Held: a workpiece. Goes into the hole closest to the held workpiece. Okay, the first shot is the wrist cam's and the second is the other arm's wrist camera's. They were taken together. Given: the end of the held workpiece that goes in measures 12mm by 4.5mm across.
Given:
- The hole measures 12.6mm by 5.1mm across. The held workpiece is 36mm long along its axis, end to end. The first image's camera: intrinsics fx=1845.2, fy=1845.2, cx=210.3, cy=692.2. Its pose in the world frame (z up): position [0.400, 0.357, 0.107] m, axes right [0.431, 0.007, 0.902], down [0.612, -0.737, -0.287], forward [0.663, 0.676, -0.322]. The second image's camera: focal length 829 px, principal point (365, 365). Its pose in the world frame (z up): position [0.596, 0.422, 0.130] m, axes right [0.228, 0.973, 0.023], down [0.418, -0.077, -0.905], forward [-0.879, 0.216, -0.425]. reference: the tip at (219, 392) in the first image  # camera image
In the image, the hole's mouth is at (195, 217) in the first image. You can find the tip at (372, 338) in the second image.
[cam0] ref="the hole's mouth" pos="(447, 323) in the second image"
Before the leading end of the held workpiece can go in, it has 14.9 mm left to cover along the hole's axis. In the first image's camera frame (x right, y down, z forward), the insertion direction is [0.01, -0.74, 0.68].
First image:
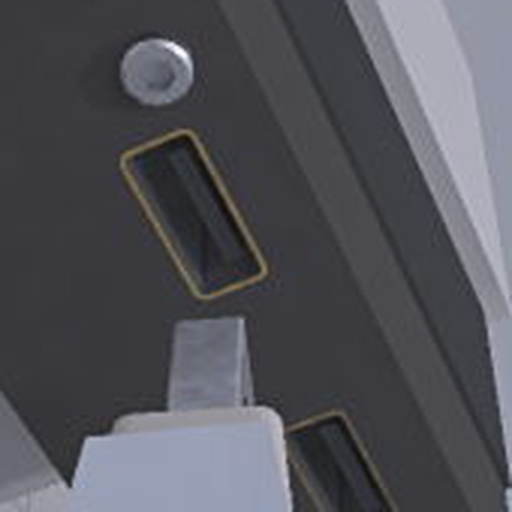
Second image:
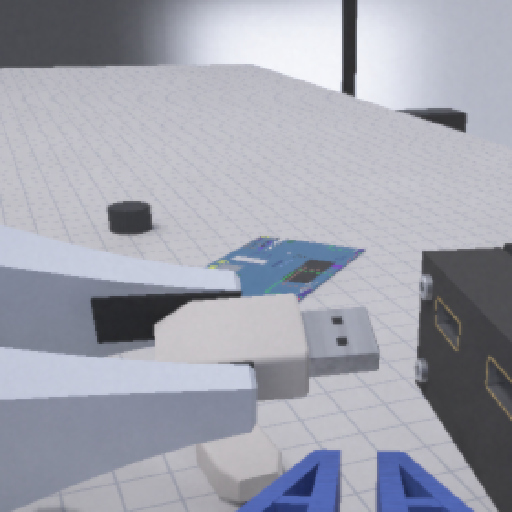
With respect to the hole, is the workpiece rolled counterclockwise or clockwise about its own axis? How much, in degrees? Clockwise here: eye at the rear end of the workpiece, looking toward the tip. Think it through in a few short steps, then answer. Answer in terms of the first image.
Across its tip, its midline runs from (185, 394) to (253, 389)
Matched to the hole, that would run from (189, 402) to (250, 381)
So it's rolled about 19° clockwise
So: clockwise, 19°

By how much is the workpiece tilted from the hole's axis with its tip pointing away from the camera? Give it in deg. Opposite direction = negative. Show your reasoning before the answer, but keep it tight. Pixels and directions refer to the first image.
Tip at (219, 392)
10 mm back along its center line: (212, 490)
If it were straight, that would be at (218, 492)
The difference has a component of 1.4 px towards the camera
At about 12.07 px/mm, that's 1.4 / 12.07 = 0.1 mm
Its rear end leans asin(0.1 / 10) = 1° that way, so its tip points away from the camera
So: +1

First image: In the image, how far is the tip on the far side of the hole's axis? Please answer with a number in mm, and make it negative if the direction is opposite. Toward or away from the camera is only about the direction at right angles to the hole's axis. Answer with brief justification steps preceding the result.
The first image: tip at (219, 392), hole at (195, 217)
The second image: tip at (372, 338), hole at (447, 323)
Let g be the gap along the axis, d the offset away from the first image's camera, and s the offset to the right in the first image
s ≈ 1.8 mm
In the first image it looks 11.2 mm out along the axis: 0.54 g + 0.84 d - 0.01 s = 11.2
In the second image it looks 13.0 mm out along the axis: 0.95 g - 0.2 d - 0.24 s = 13.0
Solving: g = 14.9 mm, d = 3.8 mm
So: +3.8

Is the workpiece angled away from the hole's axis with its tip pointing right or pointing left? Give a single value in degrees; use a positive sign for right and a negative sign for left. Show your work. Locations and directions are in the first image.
Tip at (219, 392)
10 mm back along its center line: (212, 490)
If it were straight, that would be at (218, 492)
The difference has a component of 6.0 px left
At about 15.95 px/mm, that's 6.0 / 15.95 = 0.4 mm
Its rear end leans asin(0.4 / 10) = 2° that way, so its tip points right
So: +2
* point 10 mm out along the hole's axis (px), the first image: (193, 301)
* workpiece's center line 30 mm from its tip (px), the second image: (194, 353)
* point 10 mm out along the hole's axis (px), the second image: (393, 327)
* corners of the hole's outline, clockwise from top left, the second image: (437, 298), (459, 323), (457, 350), (435, 323)
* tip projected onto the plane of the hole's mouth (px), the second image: (454, 332)
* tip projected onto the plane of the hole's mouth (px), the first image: (220, 261)

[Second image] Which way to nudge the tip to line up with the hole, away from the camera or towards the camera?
away

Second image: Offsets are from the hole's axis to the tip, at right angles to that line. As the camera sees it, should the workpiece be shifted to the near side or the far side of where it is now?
the far side

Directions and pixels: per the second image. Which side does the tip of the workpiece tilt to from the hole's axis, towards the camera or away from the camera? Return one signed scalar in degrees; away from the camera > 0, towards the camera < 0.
-2

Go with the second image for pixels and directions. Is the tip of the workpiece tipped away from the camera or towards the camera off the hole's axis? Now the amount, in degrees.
towards, 2°

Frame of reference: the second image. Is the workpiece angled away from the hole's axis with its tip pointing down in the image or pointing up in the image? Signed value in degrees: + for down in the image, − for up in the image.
-1
